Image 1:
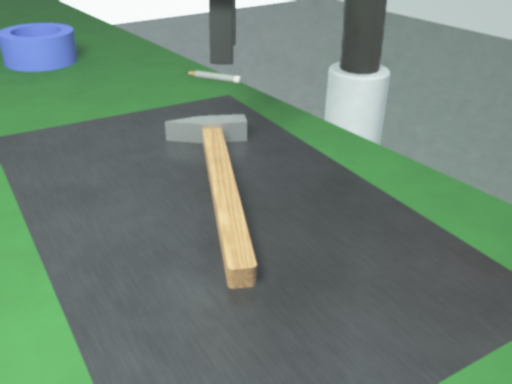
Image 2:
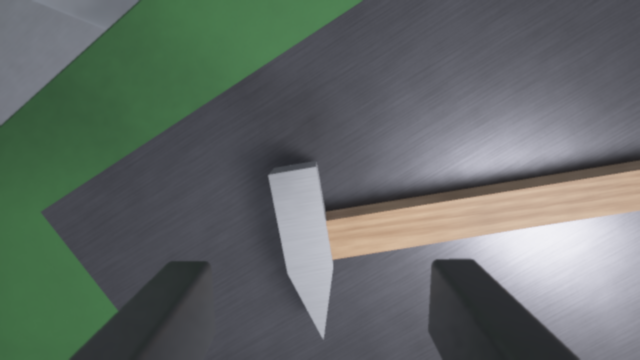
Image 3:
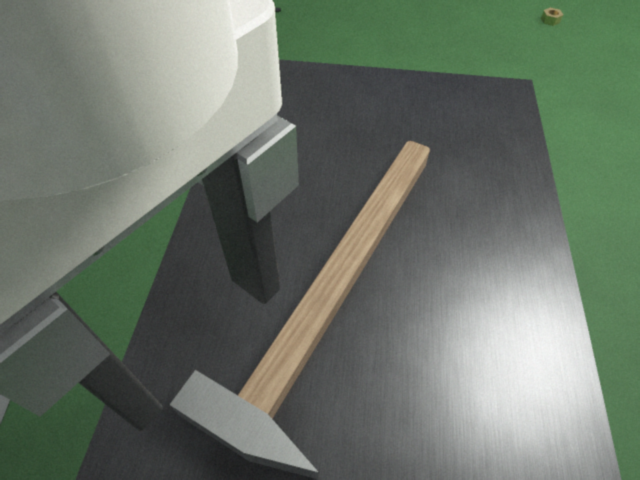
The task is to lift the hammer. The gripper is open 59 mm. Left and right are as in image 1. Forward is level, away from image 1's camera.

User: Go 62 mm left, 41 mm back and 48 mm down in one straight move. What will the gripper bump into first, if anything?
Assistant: Nothing
